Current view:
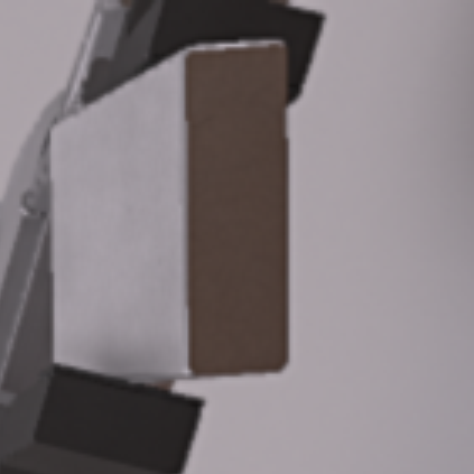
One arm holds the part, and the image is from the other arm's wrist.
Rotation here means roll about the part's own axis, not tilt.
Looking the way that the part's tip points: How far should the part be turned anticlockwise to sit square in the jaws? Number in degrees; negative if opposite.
+18.0
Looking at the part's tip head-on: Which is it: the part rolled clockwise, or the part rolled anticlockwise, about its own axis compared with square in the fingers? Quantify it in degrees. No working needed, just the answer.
18.0° anticlockwise
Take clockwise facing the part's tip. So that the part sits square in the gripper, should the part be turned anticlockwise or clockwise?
clockwise
